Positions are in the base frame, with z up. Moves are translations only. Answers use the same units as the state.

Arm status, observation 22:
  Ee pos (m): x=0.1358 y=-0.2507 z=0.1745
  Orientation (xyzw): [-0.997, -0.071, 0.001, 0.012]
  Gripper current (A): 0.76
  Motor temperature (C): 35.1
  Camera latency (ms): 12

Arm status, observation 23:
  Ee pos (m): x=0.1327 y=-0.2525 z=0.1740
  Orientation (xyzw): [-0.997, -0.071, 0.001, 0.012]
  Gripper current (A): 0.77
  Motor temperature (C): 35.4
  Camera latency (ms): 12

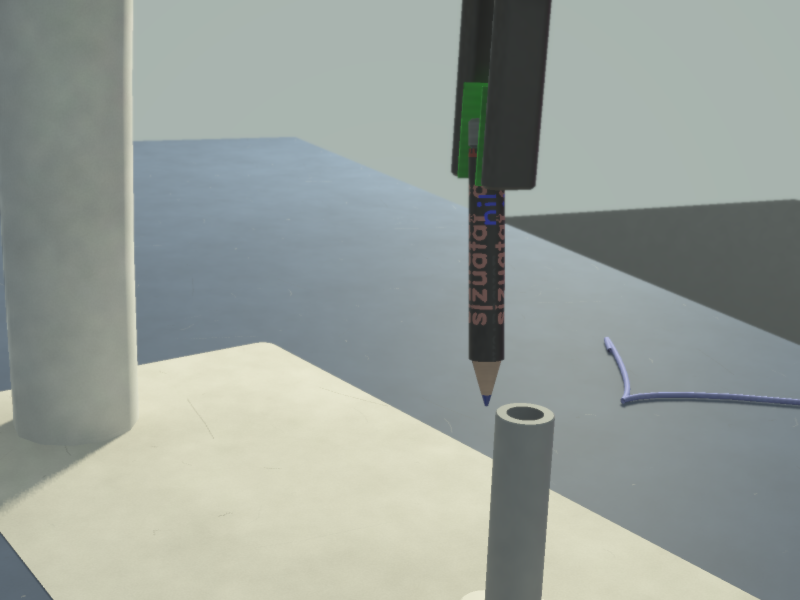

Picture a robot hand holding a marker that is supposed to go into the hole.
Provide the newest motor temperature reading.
35.4 C
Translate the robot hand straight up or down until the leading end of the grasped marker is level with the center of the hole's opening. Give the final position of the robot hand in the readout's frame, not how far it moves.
x=0.1327 y=-0.2525 z=0.1714
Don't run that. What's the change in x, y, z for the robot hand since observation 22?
x=-0.0031 y=-0.0018 z=-0.0005
